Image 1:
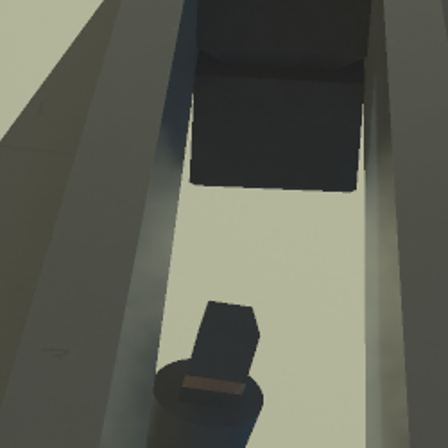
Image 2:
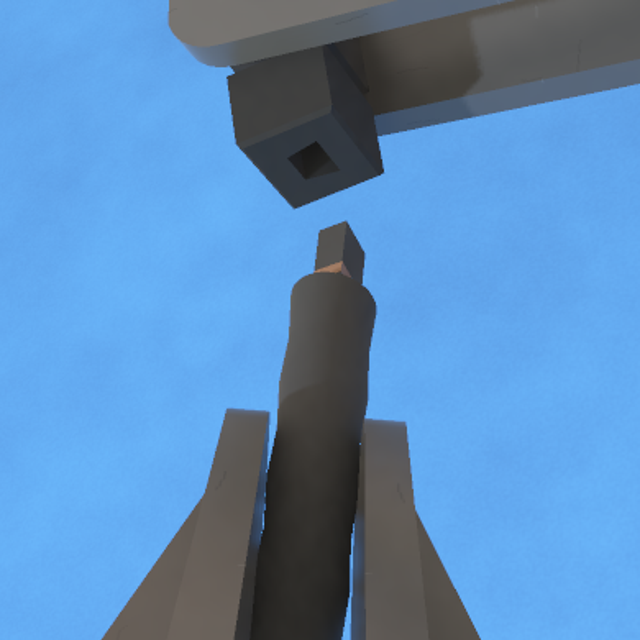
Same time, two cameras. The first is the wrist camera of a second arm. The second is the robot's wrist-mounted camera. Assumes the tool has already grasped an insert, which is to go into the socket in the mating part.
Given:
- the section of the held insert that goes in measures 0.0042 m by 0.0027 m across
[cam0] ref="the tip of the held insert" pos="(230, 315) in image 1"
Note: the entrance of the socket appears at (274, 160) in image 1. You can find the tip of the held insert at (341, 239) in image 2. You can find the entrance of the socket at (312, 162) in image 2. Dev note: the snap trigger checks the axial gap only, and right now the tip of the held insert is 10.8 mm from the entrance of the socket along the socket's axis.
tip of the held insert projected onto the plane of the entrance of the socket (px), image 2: (324, 138)
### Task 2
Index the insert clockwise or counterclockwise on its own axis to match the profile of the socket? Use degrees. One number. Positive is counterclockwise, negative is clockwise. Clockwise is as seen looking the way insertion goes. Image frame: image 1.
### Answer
+3.6
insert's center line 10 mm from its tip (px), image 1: (199, 422)
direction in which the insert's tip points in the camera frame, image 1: [0.29, -0.86, -0.43]
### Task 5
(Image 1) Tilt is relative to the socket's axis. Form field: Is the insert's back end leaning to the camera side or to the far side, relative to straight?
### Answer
The back end leans 9.2° to the far side.
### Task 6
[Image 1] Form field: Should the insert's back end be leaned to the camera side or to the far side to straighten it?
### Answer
The back end should be leaned 9.2° to the camera side.
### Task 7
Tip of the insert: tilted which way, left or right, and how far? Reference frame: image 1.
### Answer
10.5° to the right
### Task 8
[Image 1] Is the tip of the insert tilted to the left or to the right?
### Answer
The tip is tilted to the right.
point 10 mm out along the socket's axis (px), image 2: (327, 254)
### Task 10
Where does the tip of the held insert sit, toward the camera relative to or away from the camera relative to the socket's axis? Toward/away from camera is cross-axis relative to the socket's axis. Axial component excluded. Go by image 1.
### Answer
toward
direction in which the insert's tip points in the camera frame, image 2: [0.04, -0.83, 0.56]
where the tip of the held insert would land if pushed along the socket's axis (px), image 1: (238, 174)
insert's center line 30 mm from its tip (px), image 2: (306, 543)
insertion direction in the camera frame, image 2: [-0.18, -0.87, 0.45]
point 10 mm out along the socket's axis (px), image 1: (266, 289)
